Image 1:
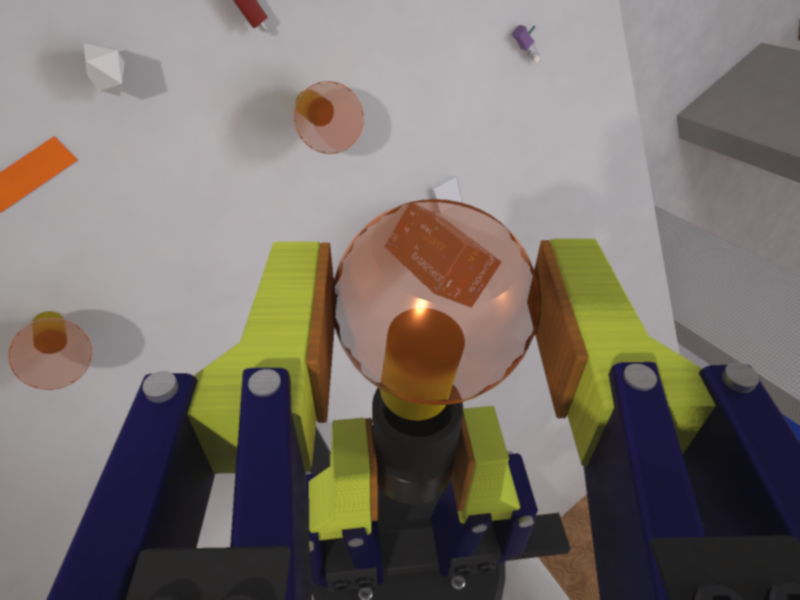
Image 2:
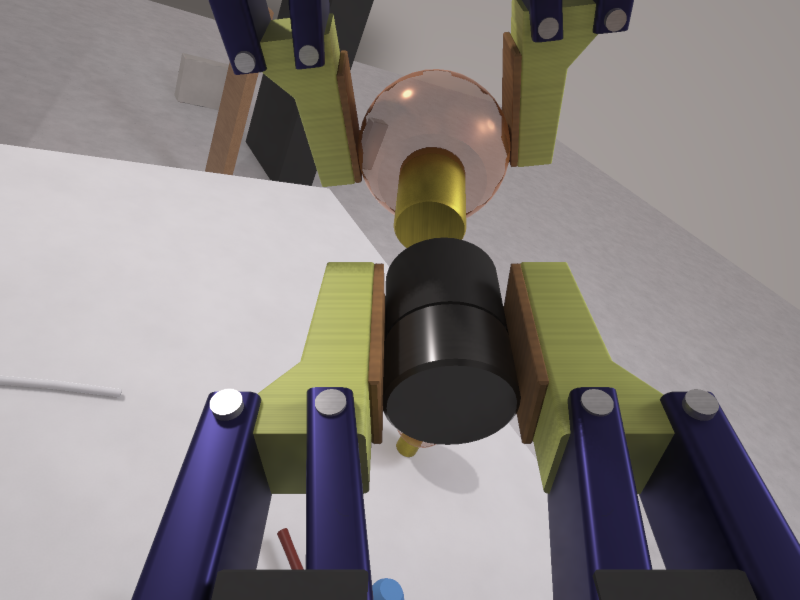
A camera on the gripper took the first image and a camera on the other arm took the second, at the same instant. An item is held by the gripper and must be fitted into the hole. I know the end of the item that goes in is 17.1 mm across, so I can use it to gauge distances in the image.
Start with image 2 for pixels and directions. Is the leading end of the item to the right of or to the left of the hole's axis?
Left
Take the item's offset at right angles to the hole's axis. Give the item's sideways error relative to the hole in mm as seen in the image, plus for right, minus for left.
-1.8 mm
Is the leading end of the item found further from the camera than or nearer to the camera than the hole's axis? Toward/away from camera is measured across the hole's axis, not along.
Nearer
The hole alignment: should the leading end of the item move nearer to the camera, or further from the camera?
Further
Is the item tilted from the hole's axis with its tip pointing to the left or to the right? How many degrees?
Left, 4°
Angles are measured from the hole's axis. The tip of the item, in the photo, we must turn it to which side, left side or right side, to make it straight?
right
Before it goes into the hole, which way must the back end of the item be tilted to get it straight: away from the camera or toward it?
The back end must be tilted 4° away from the camera.
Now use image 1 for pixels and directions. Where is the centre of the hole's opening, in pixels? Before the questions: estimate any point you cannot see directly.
(417, 404)
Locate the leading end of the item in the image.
(414, 390)
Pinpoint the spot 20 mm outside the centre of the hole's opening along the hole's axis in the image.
(421, 357)
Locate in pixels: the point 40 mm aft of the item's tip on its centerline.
(439, 281)
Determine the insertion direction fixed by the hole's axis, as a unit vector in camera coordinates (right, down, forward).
[-0.03, 0.70, 0.71]
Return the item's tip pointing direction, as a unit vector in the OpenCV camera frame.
[-0.10, 0.65, 0.75]
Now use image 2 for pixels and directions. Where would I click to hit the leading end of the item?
(429, 229)
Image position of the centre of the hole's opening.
(441, 281)
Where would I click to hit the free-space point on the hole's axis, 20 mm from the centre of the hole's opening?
(436, 228)
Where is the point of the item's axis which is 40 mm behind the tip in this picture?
(434, 138)
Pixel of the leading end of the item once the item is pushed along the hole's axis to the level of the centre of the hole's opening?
(432, 264)
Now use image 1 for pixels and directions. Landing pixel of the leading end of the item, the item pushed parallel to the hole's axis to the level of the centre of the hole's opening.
(412, 419)
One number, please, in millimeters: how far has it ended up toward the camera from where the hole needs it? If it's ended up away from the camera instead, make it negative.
+5.1 mm
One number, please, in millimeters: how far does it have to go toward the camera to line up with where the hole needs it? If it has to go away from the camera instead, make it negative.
-5.1 mm
